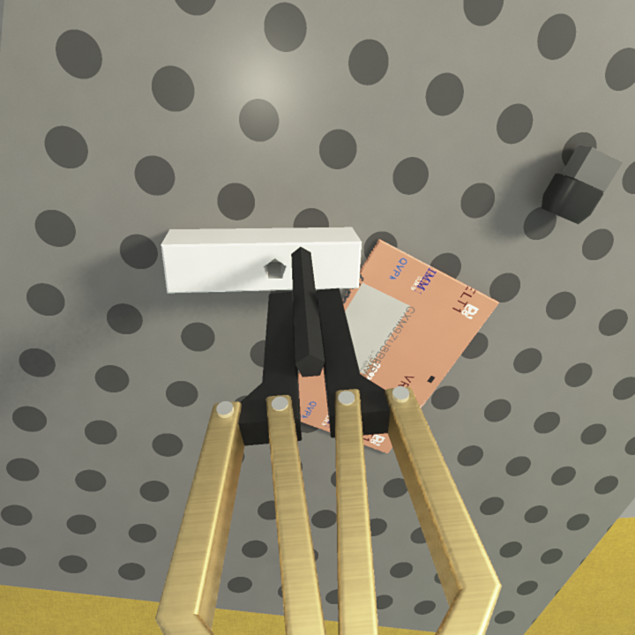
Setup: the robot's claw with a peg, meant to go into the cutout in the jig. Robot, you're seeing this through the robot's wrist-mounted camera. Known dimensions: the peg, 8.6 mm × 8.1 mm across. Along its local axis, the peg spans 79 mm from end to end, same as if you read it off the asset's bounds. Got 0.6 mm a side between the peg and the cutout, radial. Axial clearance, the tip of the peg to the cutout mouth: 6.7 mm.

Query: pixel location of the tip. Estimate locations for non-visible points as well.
(301, 255)

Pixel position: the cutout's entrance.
(275, 270)

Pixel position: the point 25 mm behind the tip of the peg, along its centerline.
(303, 282)

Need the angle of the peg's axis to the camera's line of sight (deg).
24

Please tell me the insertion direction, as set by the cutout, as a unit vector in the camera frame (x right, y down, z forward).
[-0.11, -0.44, 0.89]

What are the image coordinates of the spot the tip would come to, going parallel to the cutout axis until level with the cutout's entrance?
(300, 251)

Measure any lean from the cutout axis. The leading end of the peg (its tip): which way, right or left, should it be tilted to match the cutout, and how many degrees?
Left, 4°

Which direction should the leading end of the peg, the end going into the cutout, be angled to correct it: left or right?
left

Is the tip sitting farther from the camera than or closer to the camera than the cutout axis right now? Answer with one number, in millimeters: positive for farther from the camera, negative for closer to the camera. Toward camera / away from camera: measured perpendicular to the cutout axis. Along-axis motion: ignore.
-7

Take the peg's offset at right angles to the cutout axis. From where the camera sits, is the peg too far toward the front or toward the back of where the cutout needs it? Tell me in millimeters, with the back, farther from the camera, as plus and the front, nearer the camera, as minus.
-7 mm

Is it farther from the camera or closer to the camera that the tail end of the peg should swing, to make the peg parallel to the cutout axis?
closer

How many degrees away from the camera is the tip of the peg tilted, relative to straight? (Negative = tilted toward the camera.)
-5°

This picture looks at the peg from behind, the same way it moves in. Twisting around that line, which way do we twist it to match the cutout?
Clockwise.

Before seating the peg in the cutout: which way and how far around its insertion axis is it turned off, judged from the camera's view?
counterclockwise 5°

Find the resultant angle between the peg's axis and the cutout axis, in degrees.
6
